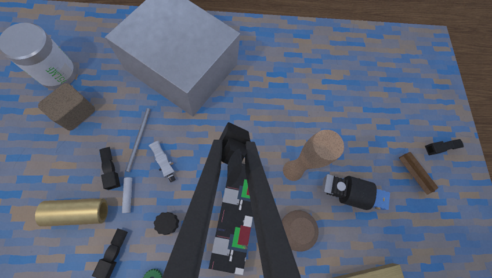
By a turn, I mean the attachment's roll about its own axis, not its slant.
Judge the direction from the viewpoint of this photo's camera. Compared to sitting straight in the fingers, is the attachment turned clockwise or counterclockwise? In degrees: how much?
clockwise, 22°
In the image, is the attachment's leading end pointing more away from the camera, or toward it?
away
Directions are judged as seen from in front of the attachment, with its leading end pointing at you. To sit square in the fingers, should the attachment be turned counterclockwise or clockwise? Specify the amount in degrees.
clockwise, 22°
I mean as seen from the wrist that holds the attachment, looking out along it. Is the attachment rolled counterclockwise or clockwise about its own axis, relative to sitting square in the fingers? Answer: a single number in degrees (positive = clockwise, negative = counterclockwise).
22
